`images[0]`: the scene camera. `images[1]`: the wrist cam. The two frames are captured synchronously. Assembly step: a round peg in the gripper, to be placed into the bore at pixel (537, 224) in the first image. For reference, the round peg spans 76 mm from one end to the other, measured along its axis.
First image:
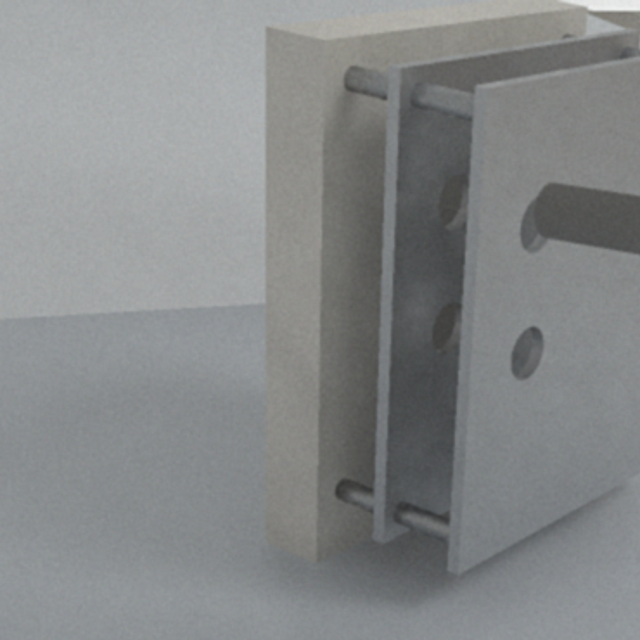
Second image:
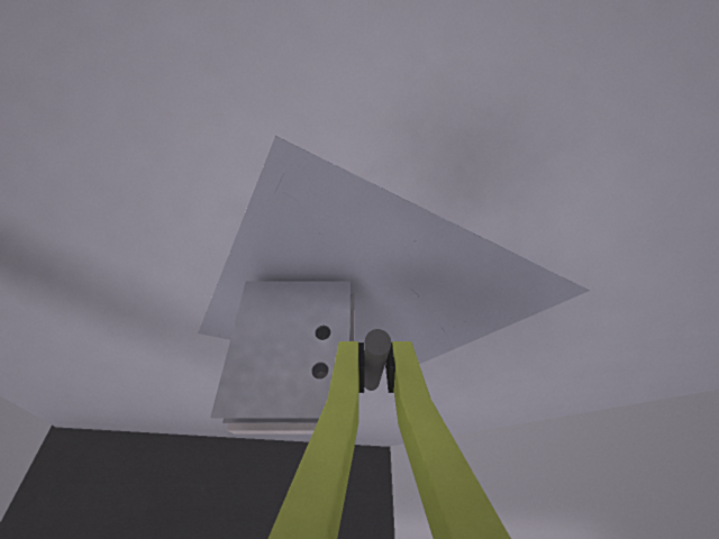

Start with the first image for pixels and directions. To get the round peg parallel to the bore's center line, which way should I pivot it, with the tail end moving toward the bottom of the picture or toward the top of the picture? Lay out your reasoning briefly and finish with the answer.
Tip at [550, 210]
10 mm back along its center line: [599, 218]
If it were straight, that would be at [599, 223]
The difference has a component of 5.1 px toward the top of the picture
At about 6.12 px/mm, that's 5.1 / 6.12 = 0.8 mm
Its tail end leans asin(0.8 / 10) = 5° that way, so its tip points toward the bottom of the picture
Final answer: Down
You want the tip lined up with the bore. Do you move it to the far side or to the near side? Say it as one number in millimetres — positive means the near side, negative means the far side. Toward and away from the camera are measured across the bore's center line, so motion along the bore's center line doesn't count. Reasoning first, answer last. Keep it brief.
The first image: tip at [550, 210], bore at [537, 224]
The second image: tip at [371, 382], bore at [320, 370]
Let g be the gap along the axis, d the offset away from the first image's camera, and s the offset downward in the first image
s ≈ -3.1 mm
In the first image it looks 1.4 mm out along the axis: 0.84 g + 0.54 d = 1.4
In the second image it looks 24.8 mm across the axis (right is positive): -0.75 d + 0.66 s = 24.8
Solving: g = 24.7 mm, d = -35.8 mm
Final answer: -35.8
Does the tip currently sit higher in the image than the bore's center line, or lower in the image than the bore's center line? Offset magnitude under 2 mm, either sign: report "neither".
Higher
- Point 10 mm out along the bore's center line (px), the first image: [579, 236]
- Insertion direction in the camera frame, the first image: [-0.83, -0.31, 0.46]
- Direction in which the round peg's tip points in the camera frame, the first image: [-0.84, -0.23, 0.50]
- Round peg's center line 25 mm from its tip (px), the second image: [372, 372]
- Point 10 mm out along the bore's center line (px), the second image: [318, 365]
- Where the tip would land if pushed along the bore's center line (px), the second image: [369, 392]
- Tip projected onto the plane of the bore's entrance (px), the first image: [434, 178]
